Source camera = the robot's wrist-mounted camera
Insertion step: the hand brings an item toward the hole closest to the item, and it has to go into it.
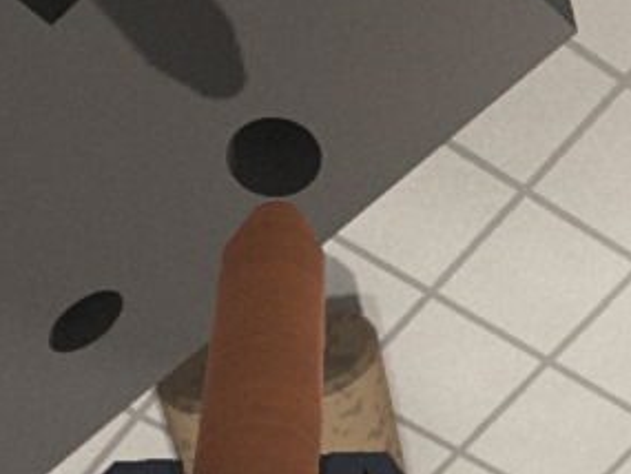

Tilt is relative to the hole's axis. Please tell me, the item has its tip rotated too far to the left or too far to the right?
Too far to the left.
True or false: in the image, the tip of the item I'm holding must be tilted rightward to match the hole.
True
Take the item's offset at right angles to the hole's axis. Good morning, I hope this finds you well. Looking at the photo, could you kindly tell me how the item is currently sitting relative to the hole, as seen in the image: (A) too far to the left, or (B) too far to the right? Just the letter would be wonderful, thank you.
B
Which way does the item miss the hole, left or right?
right
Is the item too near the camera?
Yes
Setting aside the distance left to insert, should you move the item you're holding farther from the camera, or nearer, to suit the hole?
Farther
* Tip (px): (276, 225)
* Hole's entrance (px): (274, 157)
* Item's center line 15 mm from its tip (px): (267, 338)
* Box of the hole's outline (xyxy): [226, 117, 321, 197]
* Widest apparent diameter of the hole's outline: 96 px
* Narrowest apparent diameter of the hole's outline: 80 px
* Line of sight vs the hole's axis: 34°
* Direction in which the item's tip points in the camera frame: [-0.08, -0.42, 0.90]
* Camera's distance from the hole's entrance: 13.8 cm
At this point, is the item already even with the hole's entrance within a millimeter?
No
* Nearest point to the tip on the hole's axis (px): (262, 230)
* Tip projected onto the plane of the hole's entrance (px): (287, 153)
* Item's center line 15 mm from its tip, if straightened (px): (260, 337)
